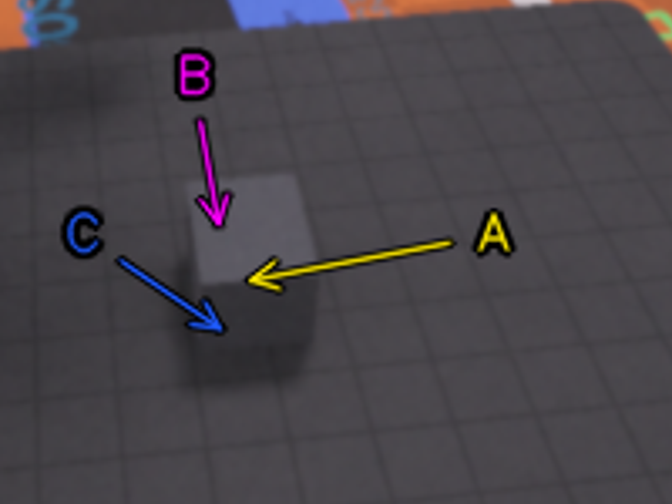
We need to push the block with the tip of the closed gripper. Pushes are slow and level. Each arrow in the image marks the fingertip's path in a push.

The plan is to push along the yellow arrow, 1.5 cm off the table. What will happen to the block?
It slides, and turns clockwise by about 40° (seen from above).

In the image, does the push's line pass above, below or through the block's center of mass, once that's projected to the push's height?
Below it

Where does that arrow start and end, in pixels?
From (449, 242) to (250, 280)
